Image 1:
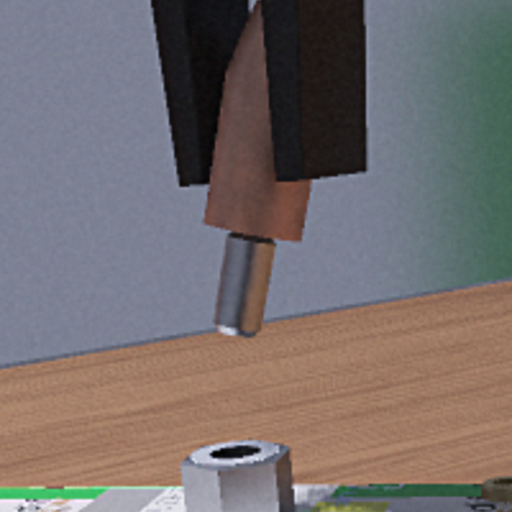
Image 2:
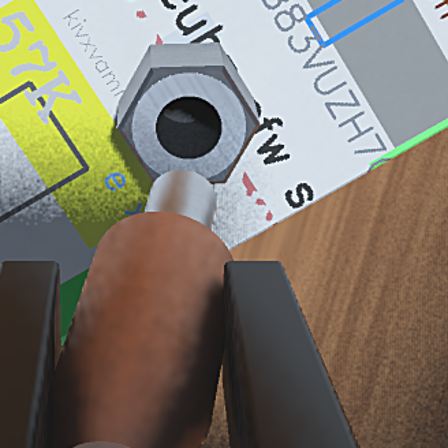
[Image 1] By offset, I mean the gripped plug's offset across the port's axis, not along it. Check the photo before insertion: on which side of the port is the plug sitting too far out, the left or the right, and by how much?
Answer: The right, 1.5 mm
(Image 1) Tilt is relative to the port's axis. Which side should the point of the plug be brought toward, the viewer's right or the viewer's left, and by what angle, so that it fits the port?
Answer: The viewer's right, 15°
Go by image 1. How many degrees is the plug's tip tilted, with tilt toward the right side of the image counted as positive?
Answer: -15°
